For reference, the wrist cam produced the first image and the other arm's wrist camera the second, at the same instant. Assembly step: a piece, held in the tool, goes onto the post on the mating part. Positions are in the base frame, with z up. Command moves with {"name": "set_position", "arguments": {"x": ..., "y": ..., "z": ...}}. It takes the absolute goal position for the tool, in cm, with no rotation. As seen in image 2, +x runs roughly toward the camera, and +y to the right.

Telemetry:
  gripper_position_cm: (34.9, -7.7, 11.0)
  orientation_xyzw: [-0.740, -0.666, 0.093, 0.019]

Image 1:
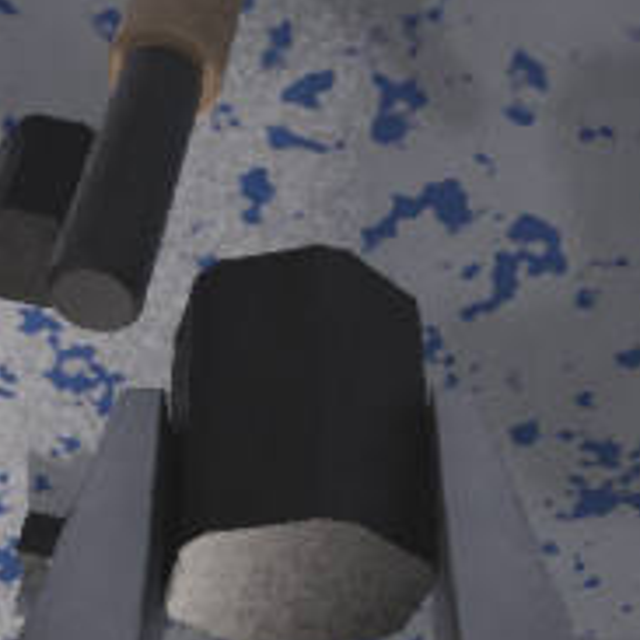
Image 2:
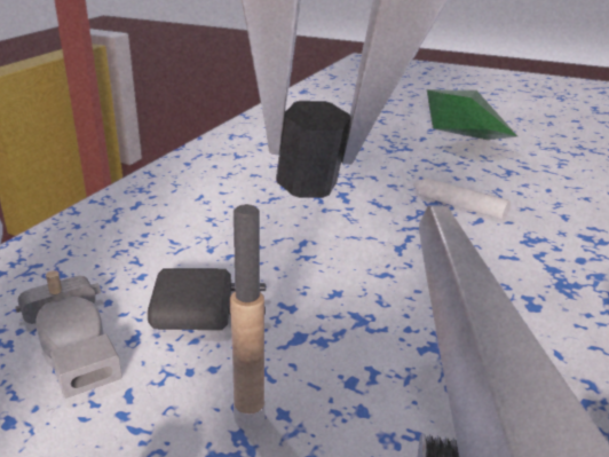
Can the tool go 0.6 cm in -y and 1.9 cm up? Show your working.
Now at (34.9, -7.7, 11.0)
Move by (0.0, -0.6, 1.9)
x: 34.9 + 0.0 = 34.9
y: -7.7 - 0.6 = -8.3
z: 11.0 + 1.9 = 12.9
=> {"name": "set_position", "arguments": {"x": 34.9, "y": -8.3, "z": 12.9}}
